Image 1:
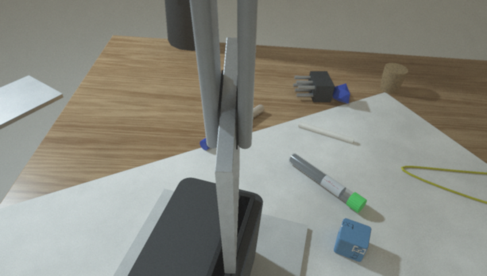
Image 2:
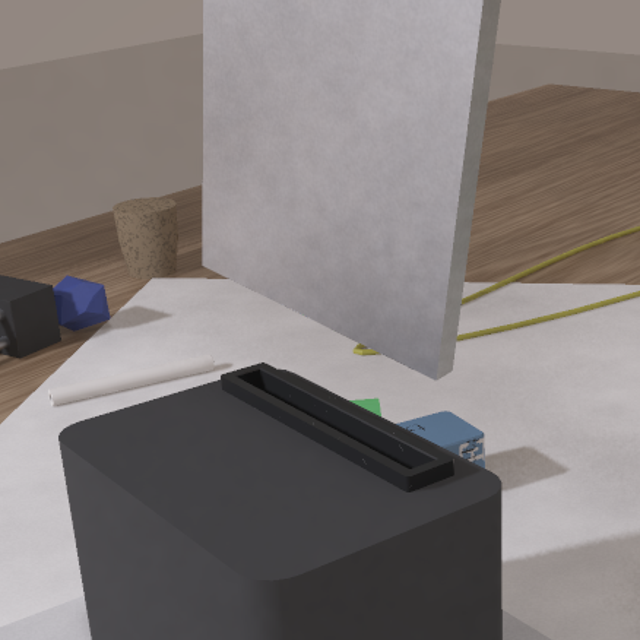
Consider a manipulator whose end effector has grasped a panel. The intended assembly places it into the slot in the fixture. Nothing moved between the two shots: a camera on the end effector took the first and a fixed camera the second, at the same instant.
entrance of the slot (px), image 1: [231, 237]
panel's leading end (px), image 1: [233, 213]
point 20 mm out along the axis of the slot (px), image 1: [232, 217]
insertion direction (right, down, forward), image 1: [-0.06, 0.76, 0.65]
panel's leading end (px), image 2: [321, 316]
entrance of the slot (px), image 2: [328, 413]
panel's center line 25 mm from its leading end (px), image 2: [328, 210]
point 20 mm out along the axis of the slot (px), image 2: [322, 329]
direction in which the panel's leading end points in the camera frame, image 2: [-0.10, 0.82, 0.56]
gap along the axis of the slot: 23.0 mm
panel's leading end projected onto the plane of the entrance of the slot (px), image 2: [327, 413]
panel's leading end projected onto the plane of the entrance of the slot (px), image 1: [231, 237]
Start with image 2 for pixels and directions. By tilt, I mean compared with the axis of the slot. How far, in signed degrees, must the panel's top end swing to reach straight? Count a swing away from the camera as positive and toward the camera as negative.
+10°
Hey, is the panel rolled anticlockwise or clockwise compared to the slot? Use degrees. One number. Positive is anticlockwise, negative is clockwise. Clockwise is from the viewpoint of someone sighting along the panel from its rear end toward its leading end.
14
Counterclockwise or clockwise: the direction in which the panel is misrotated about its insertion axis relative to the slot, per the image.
counterclockwise
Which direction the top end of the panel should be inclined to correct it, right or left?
It should be inclined to the left.
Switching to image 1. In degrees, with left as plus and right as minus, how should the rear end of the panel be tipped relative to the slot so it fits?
-3°
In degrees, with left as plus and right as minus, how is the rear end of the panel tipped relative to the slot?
+3°
